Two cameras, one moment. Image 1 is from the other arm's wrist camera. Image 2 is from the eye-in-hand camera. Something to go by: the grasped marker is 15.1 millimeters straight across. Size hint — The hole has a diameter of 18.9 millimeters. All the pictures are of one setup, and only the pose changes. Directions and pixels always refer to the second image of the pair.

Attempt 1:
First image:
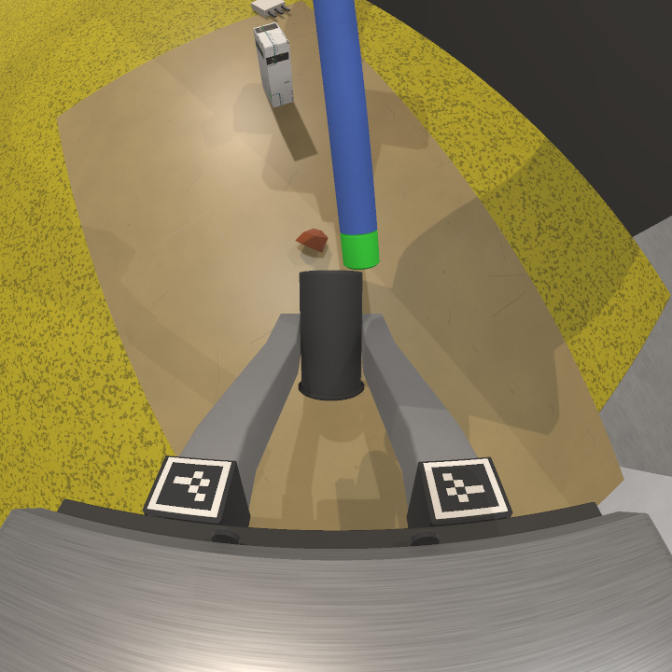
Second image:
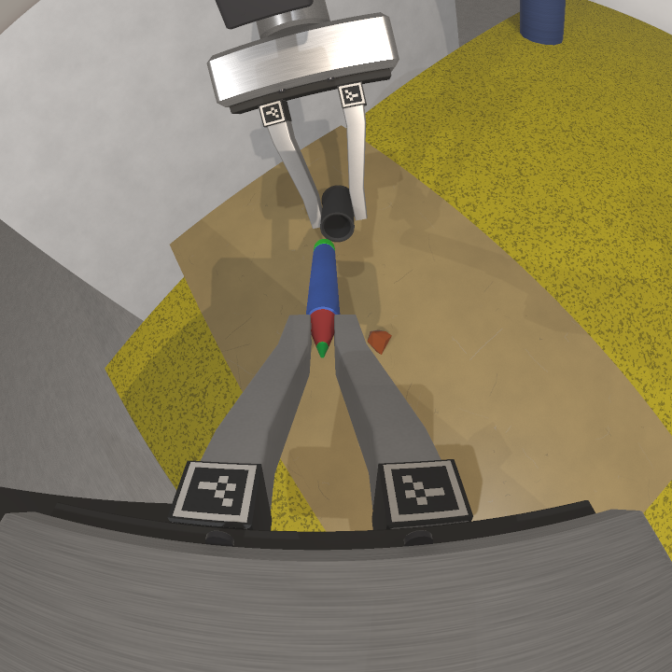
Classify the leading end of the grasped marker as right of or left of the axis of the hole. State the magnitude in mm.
8.2 mm left
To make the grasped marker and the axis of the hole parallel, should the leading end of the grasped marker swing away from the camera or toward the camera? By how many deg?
17 degrees toward
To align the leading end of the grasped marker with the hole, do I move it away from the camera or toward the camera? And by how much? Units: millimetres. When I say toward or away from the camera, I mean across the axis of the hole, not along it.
16.6 mm toward
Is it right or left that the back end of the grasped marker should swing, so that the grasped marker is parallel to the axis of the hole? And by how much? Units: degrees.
1 degree left
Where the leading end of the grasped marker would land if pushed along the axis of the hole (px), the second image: [324, 246]

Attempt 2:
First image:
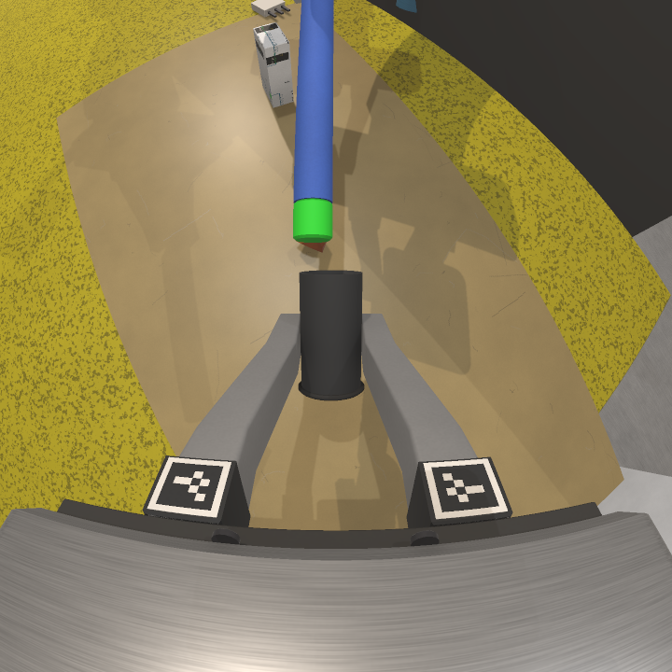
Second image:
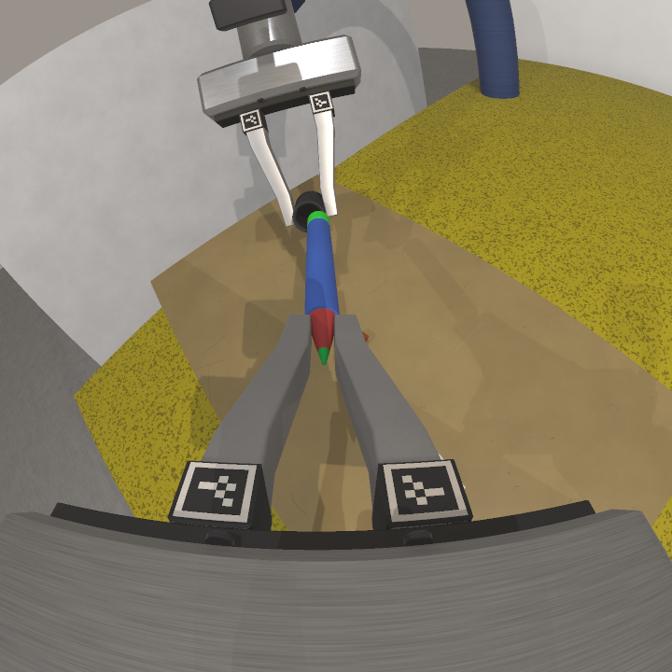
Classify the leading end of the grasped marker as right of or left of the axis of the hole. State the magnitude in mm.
7.2 mm right
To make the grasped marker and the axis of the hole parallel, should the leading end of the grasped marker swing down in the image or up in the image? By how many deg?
8 degrees down
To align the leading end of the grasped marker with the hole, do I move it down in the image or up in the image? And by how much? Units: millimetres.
0.3 mm up
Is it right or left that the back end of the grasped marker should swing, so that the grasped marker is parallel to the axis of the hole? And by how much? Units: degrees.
2 degrees left
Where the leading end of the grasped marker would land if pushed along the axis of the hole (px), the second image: [318, 217]
